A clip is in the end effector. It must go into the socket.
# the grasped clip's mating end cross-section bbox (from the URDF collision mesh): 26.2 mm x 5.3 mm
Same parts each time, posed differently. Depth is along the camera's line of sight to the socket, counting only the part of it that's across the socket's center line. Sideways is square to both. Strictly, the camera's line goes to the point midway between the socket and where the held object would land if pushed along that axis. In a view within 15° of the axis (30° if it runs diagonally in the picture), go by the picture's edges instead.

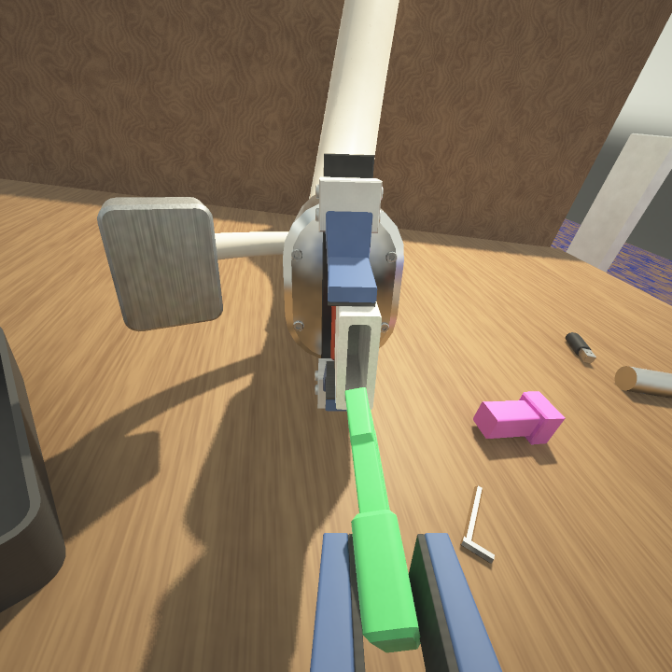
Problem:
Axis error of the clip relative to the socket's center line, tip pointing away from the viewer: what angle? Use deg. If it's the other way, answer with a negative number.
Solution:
-17
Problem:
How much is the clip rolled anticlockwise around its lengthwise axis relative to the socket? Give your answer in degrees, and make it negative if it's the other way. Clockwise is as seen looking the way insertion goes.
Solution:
14
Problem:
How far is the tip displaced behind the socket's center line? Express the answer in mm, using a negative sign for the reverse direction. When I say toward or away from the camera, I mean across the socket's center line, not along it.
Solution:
6.9
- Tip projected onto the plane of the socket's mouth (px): (357, 385)
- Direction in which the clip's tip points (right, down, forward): [-0.08, -0.68, 0.73]

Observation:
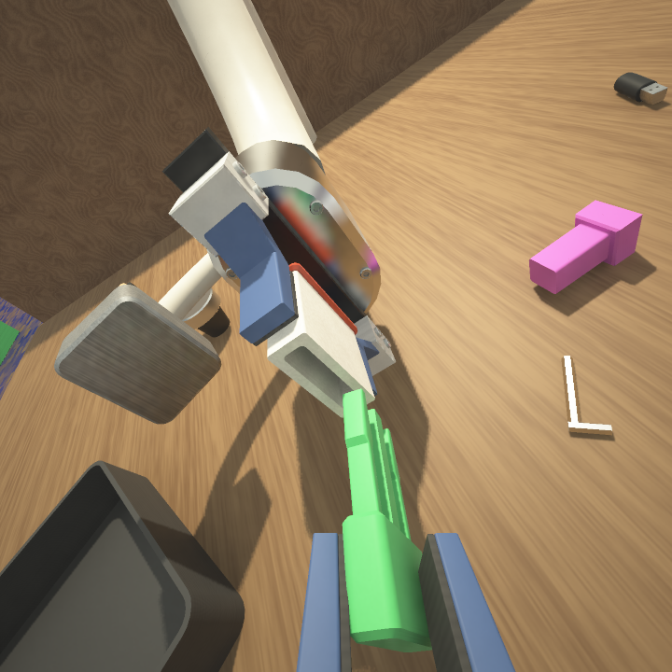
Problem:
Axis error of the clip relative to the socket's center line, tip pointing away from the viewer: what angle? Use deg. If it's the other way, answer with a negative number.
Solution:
-4
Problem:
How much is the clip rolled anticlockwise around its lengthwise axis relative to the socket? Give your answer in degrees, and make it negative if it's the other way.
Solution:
-10
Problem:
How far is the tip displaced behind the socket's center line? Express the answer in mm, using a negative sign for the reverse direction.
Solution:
12.1
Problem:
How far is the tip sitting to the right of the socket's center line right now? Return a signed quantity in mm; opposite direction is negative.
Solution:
8.8
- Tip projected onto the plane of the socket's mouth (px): (364, 401)
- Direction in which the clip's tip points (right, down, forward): [-0.05, -0.68, 0.73]

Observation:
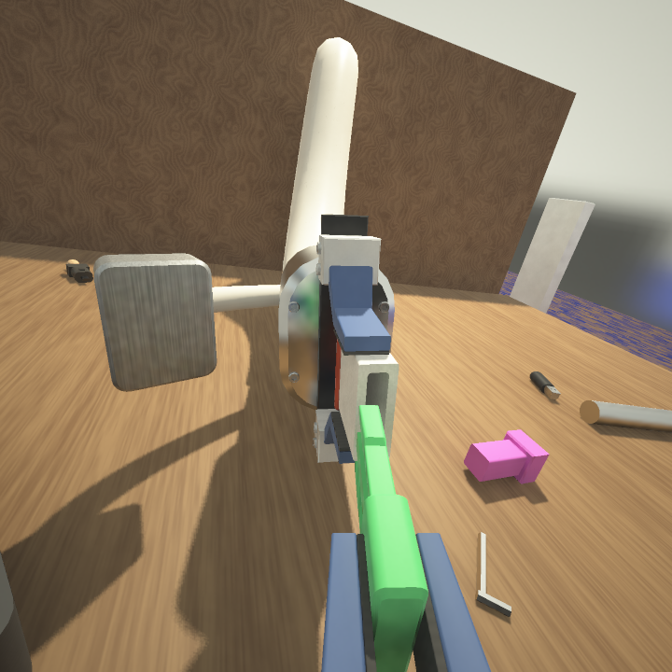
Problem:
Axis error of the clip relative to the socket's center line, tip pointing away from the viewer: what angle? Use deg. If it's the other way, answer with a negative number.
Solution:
-5
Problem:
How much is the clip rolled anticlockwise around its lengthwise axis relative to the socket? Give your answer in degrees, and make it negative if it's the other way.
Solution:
1
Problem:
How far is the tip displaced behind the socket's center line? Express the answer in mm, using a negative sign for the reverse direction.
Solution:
2.6
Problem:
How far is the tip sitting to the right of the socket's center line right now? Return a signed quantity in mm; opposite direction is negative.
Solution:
-5.1
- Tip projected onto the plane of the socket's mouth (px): (362, 427)
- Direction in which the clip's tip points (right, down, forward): [-0.02, -0.45, 0.89]

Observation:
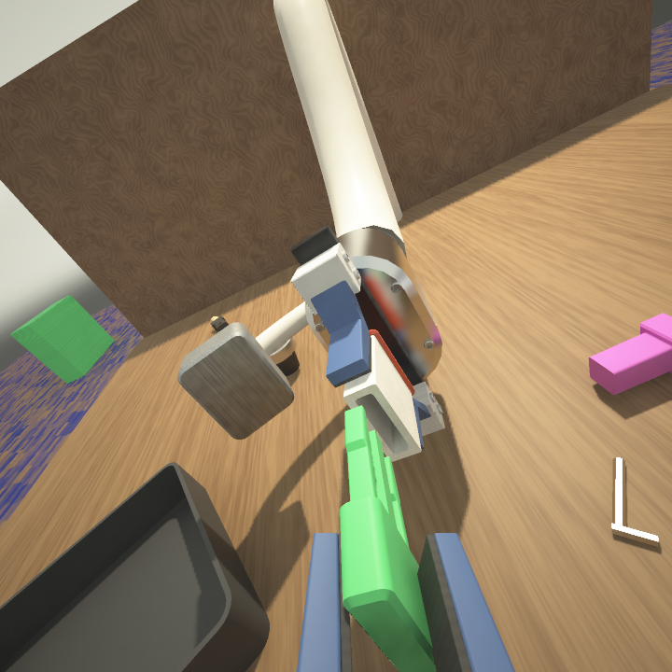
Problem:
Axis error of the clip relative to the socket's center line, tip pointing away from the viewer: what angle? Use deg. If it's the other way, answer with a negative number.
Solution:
1
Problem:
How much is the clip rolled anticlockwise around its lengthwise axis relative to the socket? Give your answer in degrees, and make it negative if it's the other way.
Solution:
-8
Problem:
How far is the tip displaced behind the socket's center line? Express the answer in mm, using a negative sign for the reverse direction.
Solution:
-7.1
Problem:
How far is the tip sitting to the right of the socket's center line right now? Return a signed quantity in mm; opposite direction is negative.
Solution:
-4.5
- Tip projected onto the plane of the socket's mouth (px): (369, 408)
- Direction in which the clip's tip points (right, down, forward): [-0.02, -0.45, 0.89]

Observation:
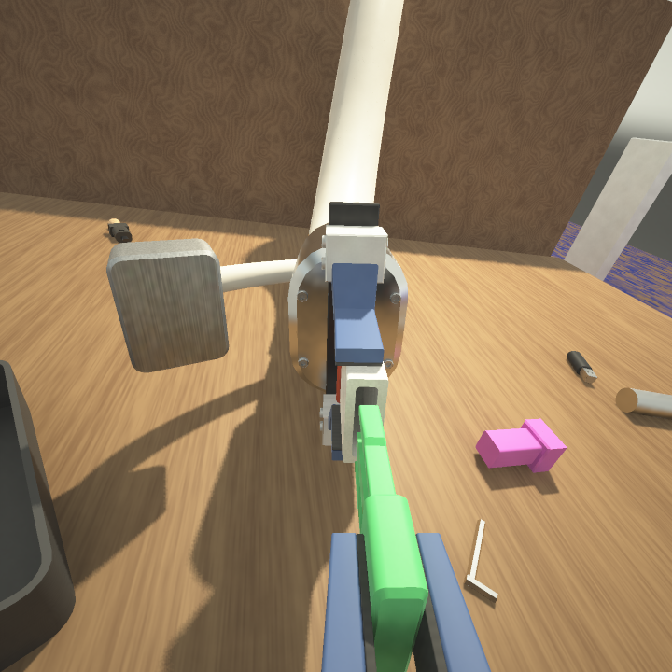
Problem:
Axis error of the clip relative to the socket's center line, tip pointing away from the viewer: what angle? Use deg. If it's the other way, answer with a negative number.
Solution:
0
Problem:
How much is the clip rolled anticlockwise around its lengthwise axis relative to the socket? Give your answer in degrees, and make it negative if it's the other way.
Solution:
0
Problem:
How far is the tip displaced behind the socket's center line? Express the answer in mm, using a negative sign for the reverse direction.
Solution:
0.0
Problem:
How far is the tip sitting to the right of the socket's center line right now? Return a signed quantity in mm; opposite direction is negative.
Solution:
0.0
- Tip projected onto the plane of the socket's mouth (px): (364, 424)
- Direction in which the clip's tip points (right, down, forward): [-0.02, -0.45, 0.89]

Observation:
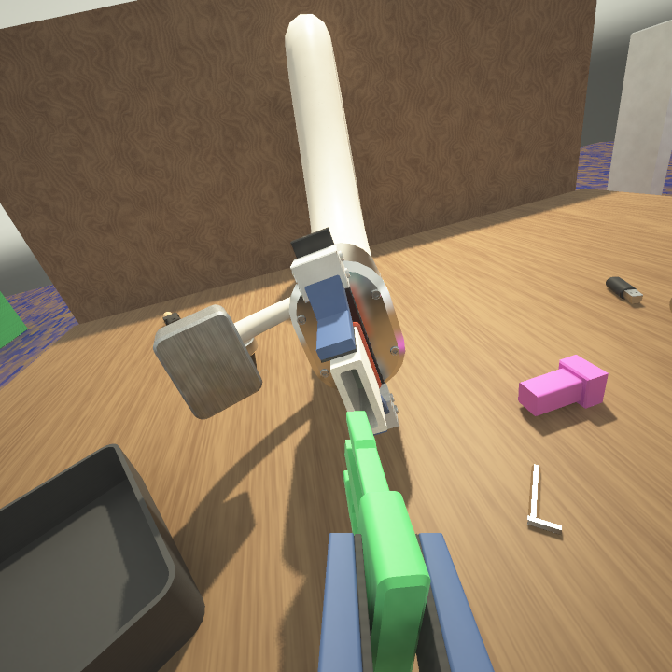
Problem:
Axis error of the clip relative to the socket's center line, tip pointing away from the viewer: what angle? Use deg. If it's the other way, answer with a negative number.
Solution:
0
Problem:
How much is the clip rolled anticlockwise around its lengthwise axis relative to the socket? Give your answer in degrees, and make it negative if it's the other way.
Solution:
-22
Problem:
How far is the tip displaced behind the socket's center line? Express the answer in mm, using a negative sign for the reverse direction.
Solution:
-4.8
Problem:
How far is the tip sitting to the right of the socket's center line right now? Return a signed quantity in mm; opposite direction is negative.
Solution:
-3.2
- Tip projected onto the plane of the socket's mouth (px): (350, 390)
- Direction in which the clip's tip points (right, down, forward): [-0.10, -0.38, 0.92]

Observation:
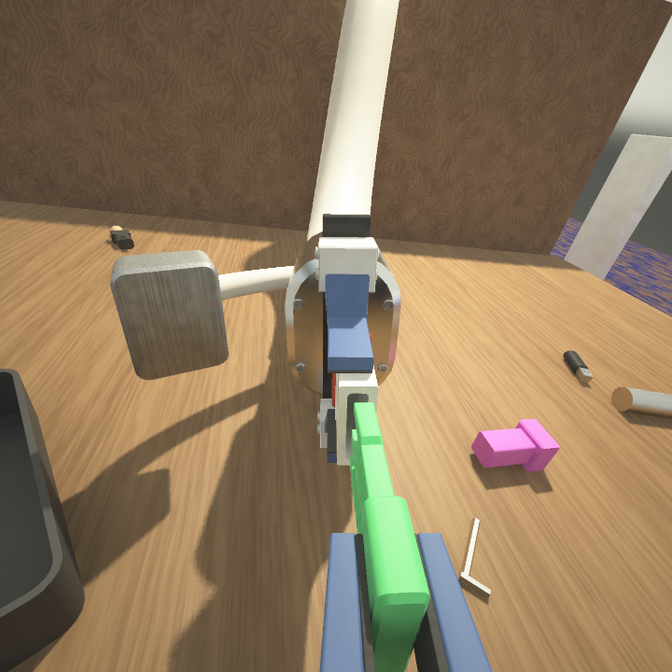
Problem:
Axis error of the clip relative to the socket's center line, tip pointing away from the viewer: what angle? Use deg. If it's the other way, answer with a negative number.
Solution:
-2
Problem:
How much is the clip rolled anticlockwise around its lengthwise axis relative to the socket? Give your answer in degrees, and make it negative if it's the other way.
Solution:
-1
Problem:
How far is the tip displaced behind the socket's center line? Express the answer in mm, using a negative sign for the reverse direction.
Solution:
-6.1
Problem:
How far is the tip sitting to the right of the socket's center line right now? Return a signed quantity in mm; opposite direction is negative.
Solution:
1.2
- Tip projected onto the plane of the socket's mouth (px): (358, 413)
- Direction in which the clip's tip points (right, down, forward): [-0.05, -0.48, 0.87]

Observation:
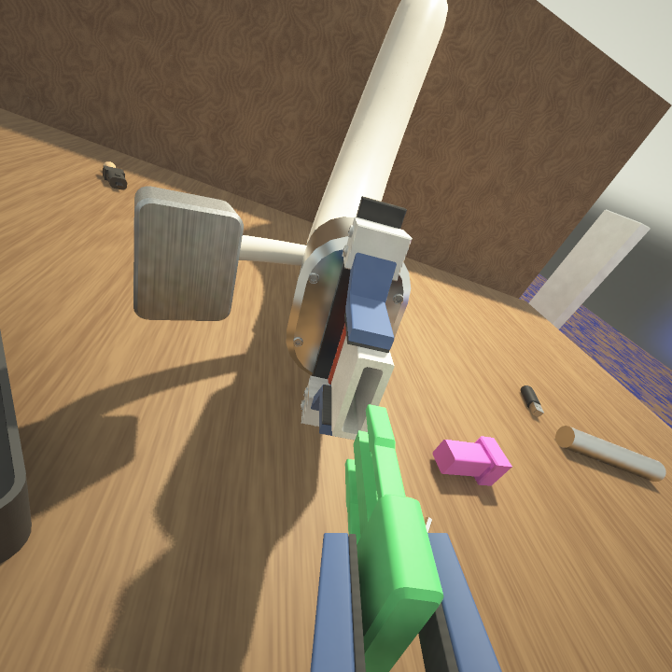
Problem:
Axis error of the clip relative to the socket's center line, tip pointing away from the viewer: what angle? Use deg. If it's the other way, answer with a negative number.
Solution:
0
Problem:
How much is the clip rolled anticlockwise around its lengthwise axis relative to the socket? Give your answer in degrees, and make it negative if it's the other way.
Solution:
0
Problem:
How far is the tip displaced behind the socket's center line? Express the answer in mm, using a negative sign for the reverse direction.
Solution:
0.1
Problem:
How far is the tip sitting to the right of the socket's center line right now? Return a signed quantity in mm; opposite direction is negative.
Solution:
-0.4
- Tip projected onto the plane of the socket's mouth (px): (360, 402)
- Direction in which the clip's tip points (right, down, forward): [-0.01, -0.45, 0.89]
